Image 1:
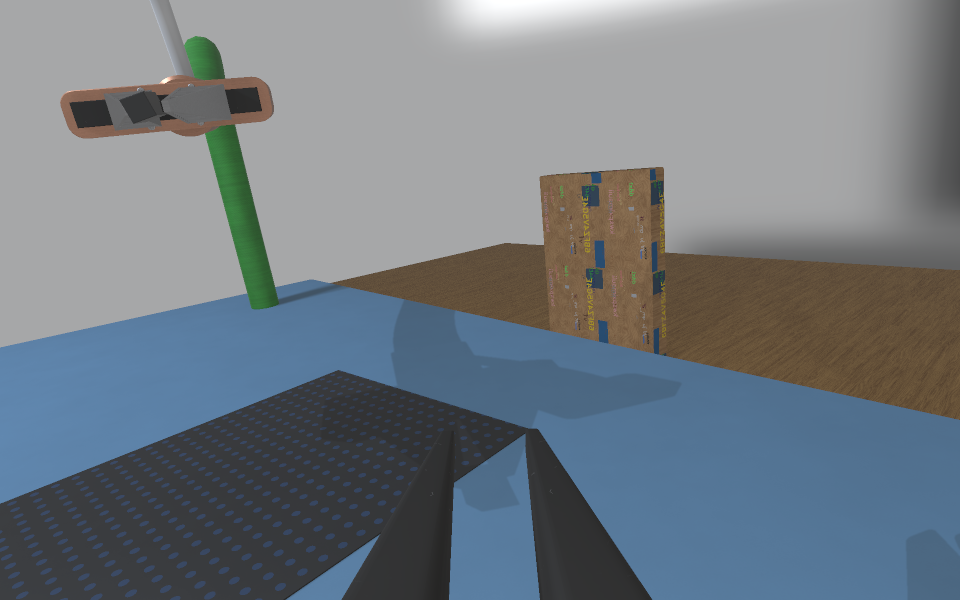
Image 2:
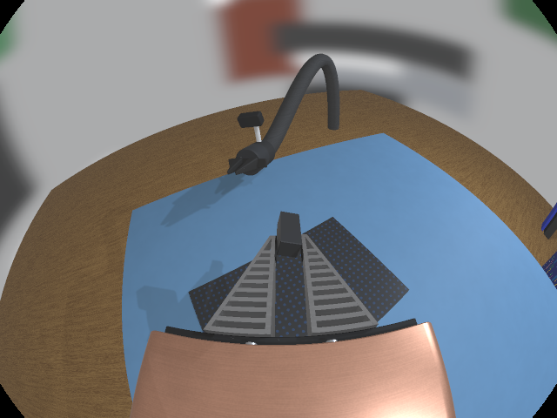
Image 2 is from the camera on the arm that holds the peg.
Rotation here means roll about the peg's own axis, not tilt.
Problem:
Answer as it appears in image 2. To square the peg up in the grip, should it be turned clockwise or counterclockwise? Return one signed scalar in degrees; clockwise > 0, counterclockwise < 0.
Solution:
-15

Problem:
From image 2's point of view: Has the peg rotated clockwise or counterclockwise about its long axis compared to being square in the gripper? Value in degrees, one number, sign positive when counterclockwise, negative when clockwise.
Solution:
-15

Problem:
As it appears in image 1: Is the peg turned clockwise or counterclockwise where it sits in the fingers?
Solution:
counterclockwise

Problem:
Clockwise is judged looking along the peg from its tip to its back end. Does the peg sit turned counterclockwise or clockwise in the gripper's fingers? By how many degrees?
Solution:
counterclockwise, 15°
